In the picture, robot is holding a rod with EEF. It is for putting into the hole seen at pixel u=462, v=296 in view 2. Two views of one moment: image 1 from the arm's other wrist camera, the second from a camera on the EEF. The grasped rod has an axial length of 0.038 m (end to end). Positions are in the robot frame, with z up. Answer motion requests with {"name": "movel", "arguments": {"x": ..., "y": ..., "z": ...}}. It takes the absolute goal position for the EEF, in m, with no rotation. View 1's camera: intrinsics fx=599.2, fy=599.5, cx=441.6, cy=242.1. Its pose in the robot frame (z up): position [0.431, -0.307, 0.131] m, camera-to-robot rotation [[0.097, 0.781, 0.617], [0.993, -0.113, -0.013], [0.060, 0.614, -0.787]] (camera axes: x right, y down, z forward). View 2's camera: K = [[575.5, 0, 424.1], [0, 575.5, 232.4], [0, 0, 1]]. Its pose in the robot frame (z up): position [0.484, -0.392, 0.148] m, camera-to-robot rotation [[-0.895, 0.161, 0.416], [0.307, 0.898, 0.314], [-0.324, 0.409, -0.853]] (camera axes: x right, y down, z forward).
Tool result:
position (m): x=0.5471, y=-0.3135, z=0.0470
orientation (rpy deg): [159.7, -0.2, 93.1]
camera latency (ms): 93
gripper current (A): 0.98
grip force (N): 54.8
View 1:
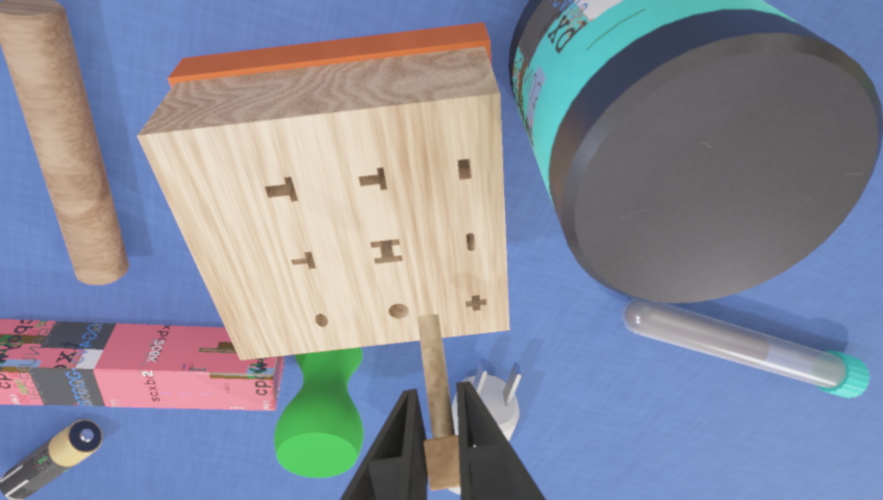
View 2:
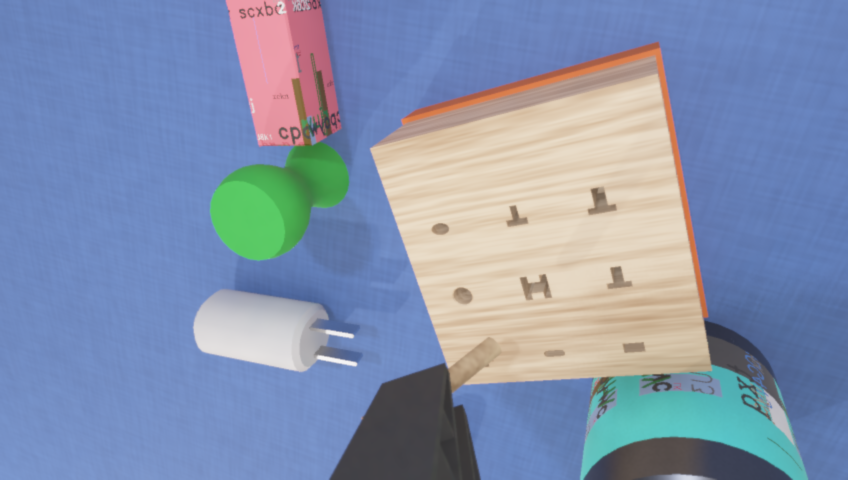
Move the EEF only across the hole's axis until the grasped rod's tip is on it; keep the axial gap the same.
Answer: {"name": "movel", "arguments": {"x": 0.5568, "y": -0.3220, "z": 0.0470}}
